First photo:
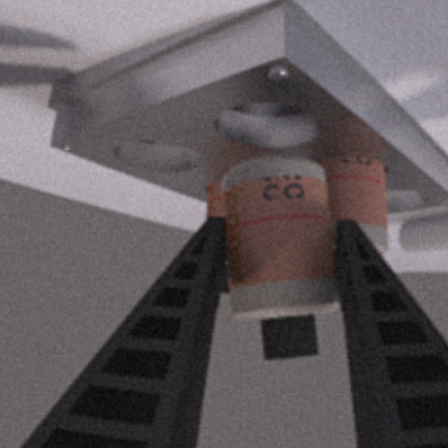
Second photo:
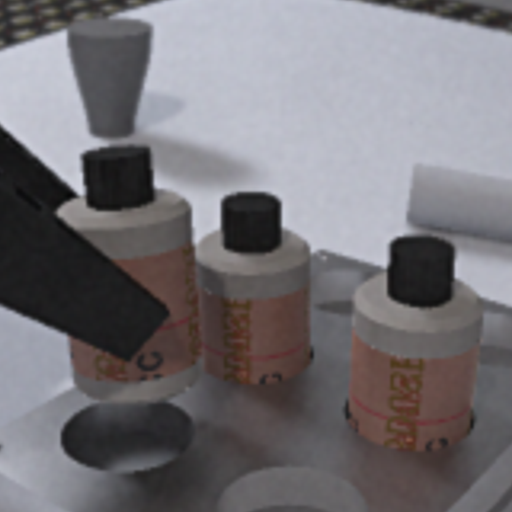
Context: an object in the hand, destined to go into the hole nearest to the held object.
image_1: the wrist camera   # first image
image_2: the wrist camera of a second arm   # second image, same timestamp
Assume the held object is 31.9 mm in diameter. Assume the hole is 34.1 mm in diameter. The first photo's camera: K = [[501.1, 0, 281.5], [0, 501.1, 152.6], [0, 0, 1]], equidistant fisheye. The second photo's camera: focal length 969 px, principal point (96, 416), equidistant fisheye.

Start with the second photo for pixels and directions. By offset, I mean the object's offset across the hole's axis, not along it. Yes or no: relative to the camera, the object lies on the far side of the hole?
Yes

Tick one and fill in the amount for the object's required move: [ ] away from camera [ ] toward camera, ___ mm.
Toward camera, 2 mm

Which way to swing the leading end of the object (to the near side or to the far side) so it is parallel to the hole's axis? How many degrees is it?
far side, 6.6 degrees

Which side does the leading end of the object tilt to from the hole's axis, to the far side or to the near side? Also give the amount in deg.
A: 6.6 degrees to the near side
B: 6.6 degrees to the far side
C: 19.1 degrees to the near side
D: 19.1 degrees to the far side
A

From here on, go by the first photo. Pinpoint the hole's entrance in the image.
(268, 127)

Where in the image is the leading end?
(272, 171)

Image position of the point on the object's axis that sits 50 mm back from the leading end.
(289, 333)

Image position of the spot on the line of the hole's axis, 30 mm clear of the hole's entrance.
(266, 220)

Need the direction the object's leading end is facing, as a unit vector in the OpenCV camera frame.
[-0.10, -0.93, 0.36]

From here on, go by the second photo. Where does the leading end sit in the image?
(138, 380)

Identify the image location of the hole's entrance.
(127, 432)

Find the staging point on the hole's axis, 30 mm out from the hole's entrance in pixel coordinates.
(117, 325)

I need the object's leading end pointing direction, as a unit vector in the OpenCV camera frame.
[0.11, 0.90, 0.43]

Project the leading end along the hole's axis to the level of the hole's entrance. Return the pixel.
(142, 426)

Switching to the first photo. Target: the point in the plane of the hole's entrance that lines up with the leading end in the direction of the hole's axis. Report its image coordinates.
(273, 132)

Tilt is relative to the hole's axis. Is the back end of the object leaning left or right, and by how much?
Right, 6.6°

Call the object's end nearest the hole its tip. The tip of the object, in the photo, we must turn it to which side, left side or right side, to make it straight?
right
